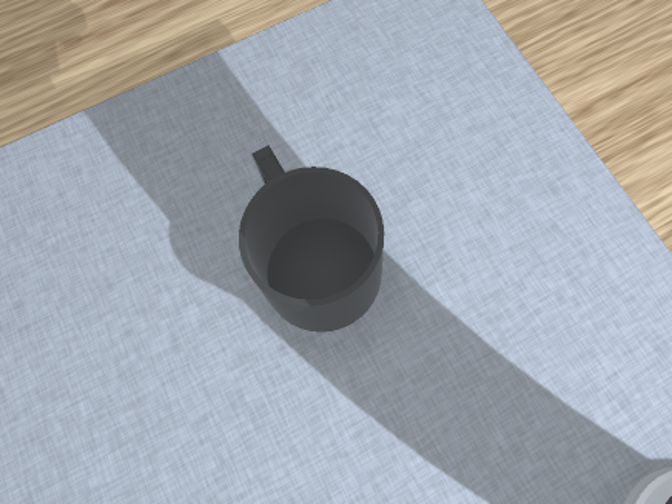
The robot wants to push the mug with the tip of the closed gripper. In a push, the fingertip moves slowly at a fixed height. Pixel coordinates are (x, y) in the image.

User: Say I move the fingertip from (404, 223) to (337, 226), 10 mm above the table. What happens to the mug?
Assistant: It slides, and turns counterclockwise by about 15° (seen from above).
